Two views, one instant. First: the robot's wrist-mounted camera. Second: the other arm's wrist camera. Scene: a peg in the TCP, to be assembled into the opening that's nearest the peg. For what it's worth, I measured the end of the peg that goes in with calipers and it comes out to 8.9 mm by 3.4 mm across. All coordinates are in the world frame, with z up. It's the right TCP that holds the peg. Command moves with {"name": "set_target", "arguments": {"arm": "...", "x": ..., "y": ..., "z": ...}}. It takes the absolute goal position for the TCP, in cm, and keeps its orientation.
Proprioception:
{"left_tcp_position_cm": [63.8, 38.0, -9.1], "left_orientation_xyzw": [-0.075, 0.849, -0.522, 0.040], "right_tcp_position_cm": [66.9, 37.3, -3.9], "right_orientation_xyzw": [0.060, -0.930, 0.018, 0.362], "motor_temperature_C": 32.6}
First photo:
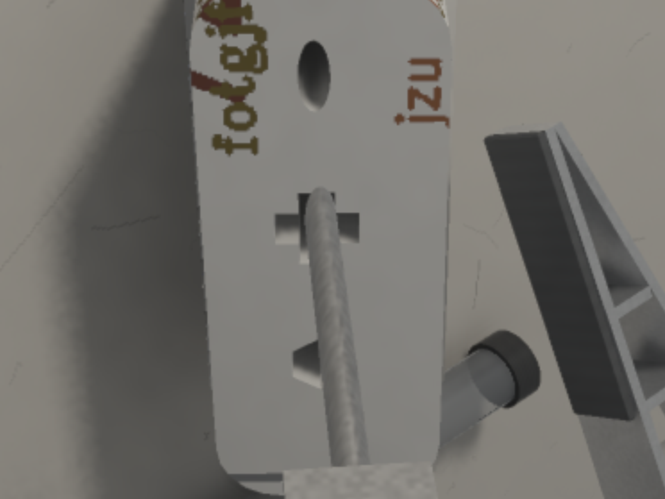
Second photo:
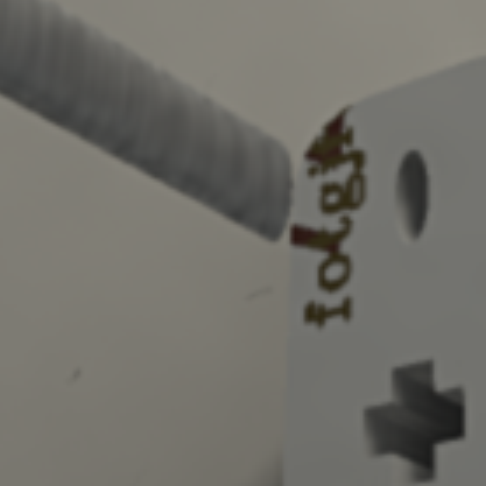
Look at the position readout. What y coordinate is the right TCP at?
37.3 cm

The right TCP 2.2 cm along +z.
{"name": "set_target", "arguments": {"arm": "right", "x": 66.9, "y": 37.3, "z": -1.7}}
